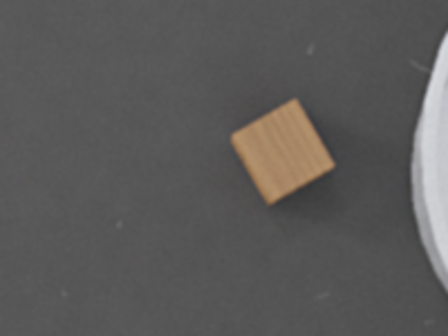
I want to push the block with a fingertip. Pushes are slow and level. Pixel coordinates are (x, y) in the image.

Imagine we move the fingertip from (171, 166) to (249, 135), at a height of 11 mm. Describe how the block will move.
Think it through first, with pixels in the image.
In the image, it goes mostly right.
The center of mass is at (281, 153).
The push's line passes above the center of mass.
Pushing right, above the center of mass, turns it clockwise.
Answer: It slides, and turns clockwise by about 30° (seen from above).
